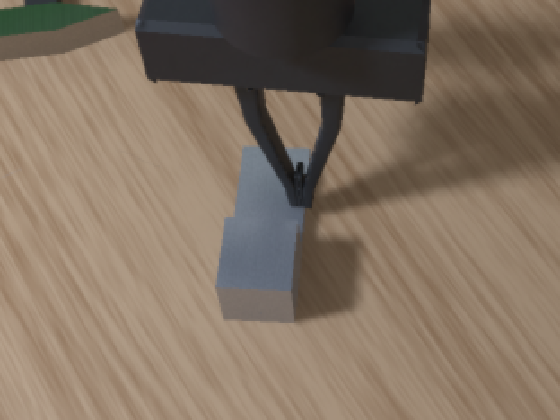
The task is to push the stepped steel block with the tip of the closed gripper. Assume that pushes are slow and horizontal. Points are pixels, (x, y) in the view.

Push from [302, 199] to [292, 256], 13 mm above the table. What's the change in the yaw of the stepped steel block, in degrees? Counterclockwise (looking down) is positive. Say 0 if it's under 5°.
-8
